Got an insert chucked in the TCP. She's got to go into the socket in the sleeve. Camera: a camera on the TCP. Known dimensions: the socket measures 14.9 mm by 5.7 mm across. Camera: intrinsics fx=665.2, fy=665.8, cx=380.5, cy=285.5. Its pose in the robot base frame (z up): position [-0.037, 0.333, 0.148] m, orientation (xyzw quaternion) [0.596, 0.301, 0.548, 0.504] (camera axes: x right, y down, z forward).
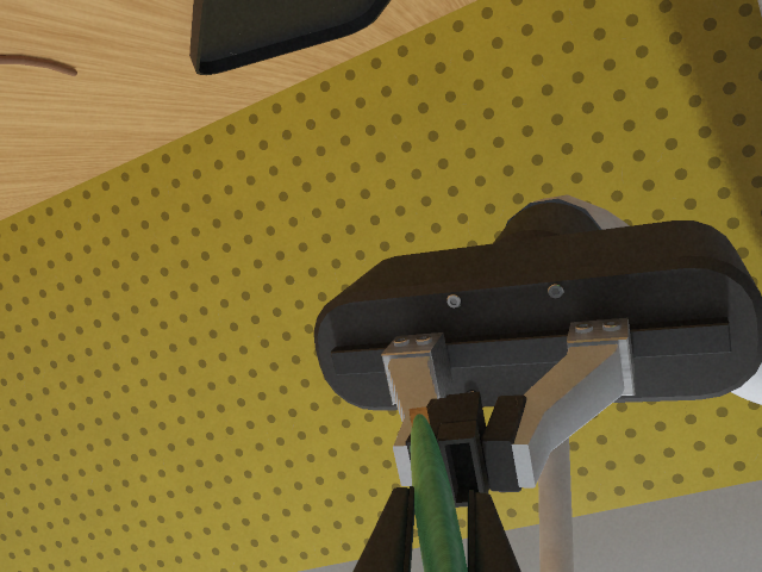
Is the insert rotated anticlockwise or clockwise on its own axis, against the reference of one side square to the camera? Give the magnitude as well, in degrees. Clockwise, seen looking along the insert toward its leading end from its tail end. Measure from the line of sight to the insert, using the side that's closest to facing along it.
Clockwise, 3.0°
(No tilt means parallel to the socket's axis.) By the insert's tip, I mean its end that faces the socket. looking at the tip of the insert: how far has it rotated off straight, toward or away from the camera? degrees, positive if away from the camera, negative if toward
+3.0°
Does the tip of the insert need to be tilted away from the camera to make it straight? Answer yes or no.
no
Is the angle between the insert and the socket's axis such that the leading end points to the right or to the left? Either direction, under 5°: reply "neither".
Left
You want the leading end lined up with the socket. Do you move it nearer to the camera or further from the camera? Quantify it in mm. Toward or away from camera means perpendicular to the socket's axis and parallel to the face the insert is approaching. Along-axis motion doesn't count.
Further, 7.9 mm
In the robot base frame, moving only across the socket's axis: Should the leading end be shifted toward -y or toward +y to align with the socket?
+y
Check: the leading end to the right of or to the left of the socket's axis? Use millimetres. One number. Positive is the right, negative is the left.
-10.9
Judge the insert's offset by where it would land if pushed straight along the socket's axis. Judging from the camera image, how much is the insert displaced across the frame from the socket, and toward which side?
10.9 mm toward the left
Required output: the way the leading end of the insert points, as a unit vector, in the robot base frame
[0.97, -0.21, -0.15]
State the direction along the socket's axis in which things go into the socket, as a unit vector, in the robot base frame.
[1.00, 0.00, -0.09]
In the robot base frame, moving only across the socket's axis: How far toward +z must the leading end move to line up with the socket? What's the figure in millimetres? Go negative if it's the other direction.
12.3
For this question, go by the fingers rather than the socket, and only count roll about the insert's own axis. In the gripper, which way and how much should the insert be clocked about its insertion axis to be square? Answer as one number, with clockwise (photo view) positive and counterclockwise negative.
7.6°
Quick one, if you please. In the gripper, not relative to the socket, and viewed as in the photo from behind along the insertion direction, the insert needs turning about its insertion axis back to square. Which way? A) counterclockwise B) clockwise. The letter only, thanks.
B
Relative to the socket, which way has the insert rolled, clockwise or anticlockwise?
Clockwise
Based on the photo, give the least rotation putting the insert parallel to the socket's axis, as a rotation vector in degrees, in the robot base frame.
[1, -4, 12]
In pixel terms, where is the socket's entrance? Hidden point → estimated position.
(462,473)
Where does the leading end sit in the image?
(420,433)
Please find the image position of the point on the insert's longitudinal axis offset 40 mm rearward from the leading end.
(441,548)
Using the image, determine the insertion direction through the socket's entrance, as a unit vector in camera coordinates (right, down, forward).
[0.19, -0.28, 0.94]
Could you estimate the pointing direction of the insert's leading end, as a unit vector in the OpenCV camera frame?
[-0.03, -0.26, 0.96]
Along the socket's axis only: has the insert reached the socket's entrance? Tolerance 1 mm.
Yes
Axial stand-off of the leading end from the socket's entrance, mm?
0.5 mm
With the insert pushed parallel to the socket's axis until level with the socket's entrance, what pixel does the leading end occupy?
(420,431)
